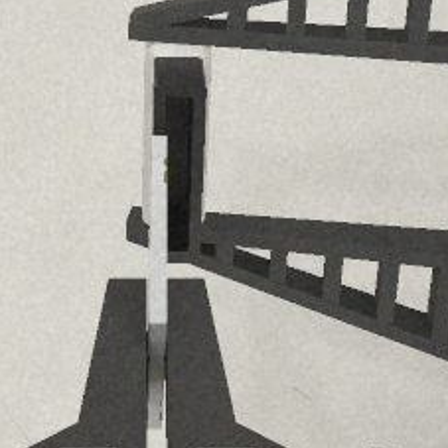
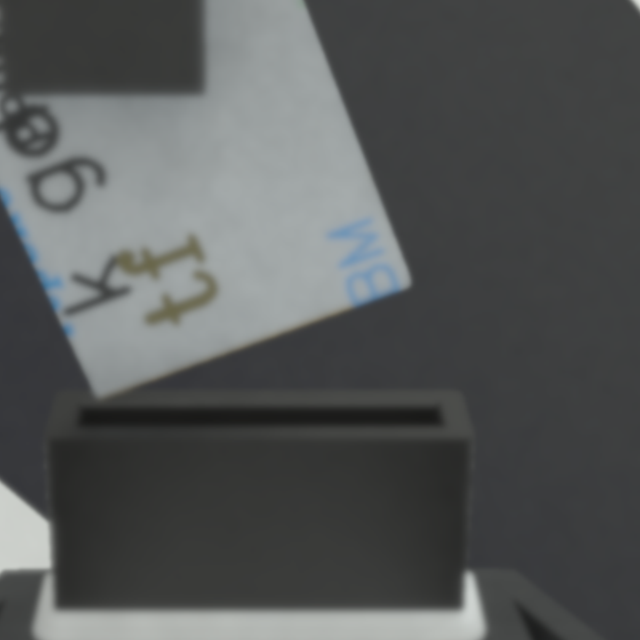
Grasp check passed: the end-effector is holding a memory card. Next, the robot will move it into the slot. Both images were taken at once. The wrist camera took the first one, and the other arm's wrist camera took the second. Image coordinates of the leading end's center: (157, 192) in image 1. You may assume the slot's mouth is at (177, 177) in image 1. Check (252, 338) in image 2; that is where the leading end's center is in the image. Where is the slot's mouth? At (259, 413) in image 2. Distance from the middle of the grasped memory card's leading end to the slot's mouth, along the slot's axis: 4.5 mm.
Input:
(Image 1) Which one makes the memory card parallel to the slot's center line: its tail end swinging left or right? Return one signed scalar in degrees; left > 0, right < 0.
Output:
-1
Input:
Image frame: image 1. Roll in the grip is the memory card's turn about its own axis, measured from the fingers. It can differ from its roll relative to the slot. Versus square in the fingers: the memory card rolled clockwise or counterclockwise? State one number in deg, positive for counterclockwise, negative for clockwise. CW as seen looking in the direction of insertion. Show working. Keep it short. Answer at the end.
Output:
Across its leading end, its midline runs from (150, 192) to (164, 193)
Square in the fingers, that would run from (150, 192) to (164, 192)
So it's rolled about 1° clockwise
Answer: -1
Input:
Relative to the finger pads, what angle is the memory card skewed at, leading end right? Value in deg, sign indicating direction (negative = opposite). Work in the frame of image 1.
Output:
1
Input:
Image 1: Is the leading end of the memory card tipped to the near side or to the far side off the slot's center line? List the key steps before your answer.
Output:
Leading end at (157, 192)
30 mm back along its center line: (156, 366)
If it were straight, that would be at (158, 300)
The difference has a component of 75.9 px to the far side
At about 6.88 px/mm, that's 75.9 / 6.88 = 11.0 mm
Its tail end leans asin(11.0 / 30) = 22° that way, so its leading end points to the near side
Answer: near side
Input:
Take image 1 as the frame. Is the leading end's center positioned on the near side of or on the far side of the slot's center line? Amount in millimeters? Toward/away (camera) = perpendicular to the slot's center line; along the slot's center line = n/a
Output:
0.3 mm to the far side
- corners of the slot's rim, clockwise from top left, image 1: (167, 98), (192, 99), (187, 252), (163, 251)
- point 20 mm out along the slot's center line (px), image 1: (180, 240)
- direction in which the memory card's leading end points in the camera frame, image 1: [0.01, -0.68, 0.74]
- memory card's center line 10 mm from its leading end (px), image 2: (200, 216)
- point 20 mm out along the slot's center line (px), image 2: (259, 142)
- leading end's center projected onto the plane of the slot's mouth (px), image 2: (253, 395)
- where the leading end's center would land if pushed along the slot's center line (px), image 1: (157, 180)
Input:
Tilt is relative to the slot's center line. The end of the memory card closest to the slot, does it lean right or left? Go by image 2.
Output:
It leans right.
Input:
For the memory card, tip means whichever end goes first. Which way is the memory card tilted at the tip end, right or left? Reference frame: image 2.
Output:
Right
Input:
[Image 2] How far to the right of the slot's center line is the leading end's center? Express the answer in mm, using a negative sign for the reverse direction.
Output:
-0.4
